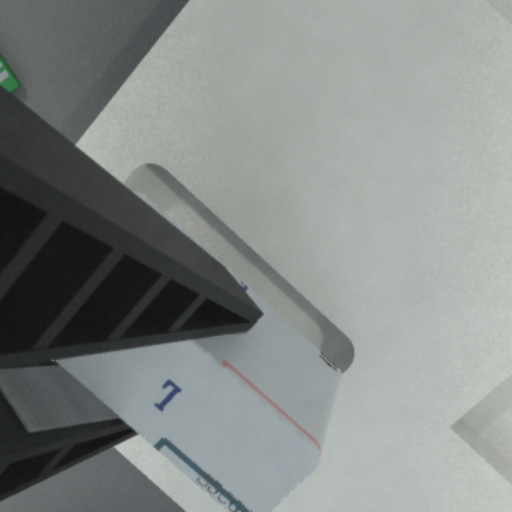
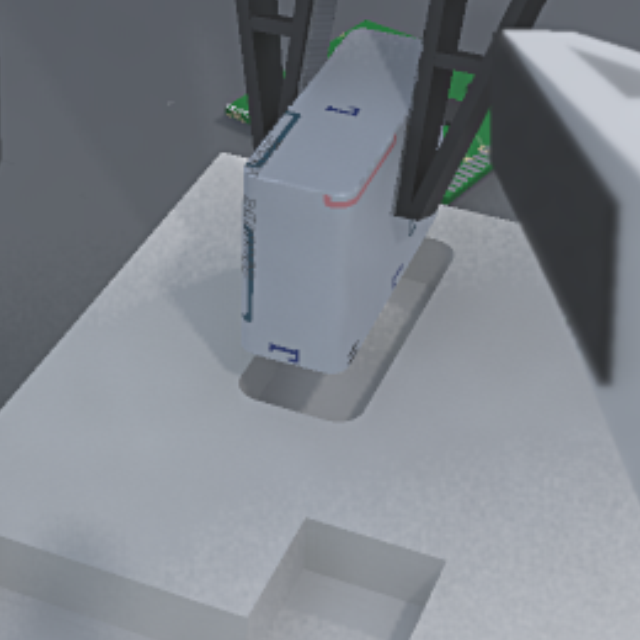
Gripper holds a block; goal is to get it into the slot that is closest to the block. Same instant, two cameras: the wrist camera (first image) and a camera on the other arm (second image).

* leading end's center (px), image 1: (210,314)
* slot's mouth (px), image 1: (221,292)
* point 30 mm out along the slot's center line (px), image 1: (172,353)
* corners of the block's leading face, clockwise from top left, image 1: (133,183), (349,375), (284,438), (75,254)
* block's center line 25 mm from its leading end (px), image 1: (167,370)
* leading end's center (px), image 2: (344,276)
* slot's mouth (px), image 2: (352,314)
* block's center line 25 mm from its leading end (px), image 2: (351,131)
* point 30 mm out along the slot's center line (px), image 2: (360,144)
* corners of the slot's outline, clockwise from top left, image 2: (350,218), (461,245), (354,428), (229,392)
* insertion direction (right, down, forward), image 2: [-0.01, 0.88, 0.48]
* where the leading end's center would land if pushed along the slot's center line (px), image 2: (342,316)
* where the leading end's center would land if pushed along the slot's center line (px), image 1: (221,301)
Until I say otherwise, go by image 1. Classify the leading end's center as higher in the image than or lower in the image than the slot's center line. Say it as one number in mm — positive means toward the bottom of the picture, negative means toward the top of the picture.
1.5
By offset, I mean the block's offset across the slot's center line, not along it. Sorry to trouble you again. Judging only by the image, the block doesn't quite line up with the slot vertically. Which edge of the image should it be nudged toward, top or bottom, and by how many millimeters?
Top, 1.5 mm
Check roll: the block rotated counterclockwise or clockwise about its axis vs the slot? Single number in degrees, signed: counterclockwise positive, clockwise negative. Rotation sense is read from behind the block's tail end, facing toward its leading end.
1
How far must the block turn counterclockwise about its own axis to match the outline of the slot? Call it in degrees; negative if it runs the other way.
-1
